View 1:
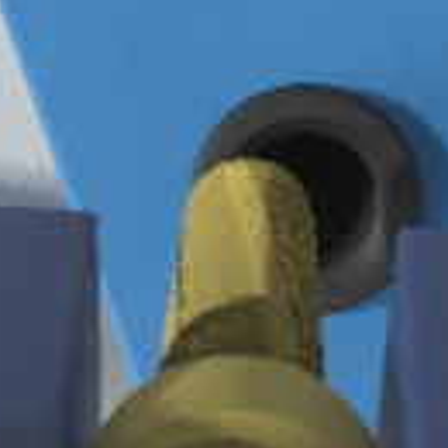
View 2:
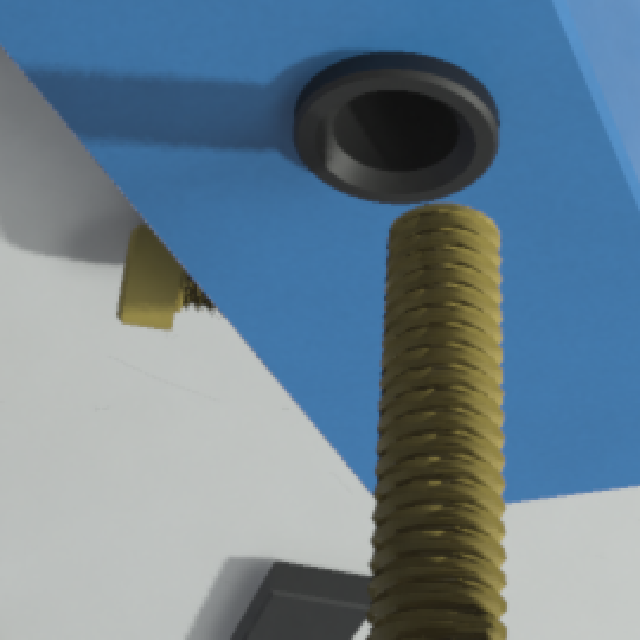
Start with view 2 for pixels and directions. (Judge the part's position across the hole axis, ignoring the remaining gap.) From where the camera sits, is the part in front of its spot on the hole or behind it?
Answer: behind
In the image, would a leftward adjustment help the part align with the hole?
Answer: Yes
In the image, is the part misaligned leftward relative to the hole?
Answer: No
